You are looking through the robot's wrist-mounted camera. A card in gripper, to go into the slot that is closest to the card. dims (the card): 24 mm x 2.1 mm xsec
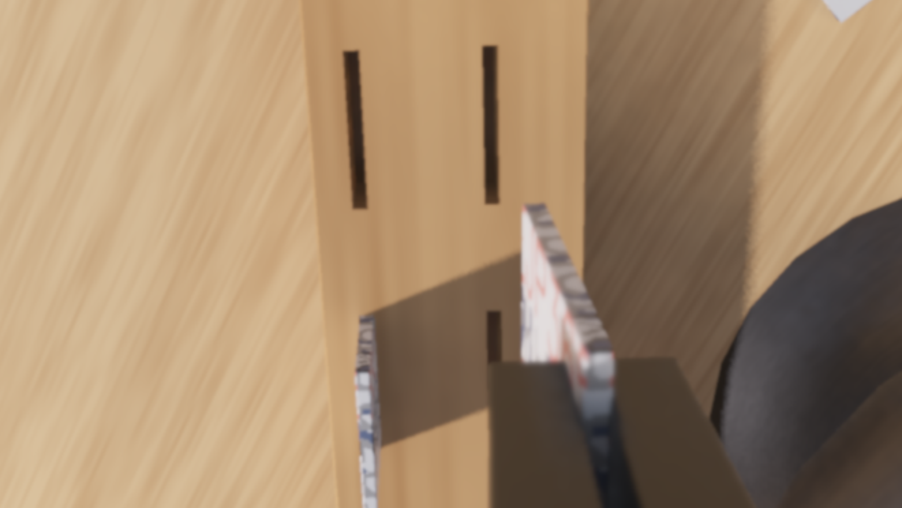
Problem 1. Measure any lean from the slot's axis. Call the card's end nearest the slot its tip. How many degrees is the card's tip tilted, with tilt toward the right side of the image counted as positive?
-3°
